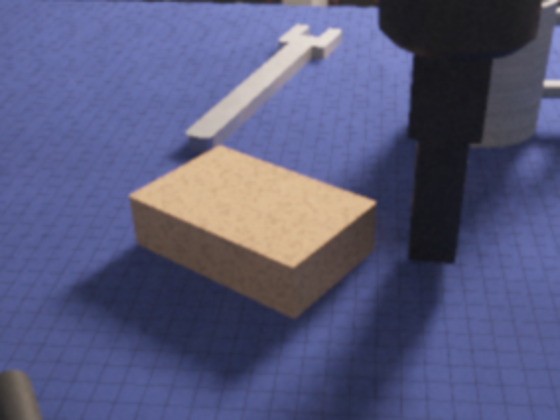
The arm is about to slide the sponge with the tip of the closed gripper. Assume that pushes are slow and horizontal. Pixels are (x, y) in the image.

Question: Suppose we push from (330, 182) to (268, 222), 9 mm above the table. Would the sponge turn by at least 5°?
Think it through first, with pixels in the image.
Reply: In the image, it goes mostly left.
The center of mass is at (253, 223). Projected to the push's height, it's at (253, 231).
The push's line passes through the center of mass.
Pushing left, through the center of mass, slides it with almost no turn.
Answer: No
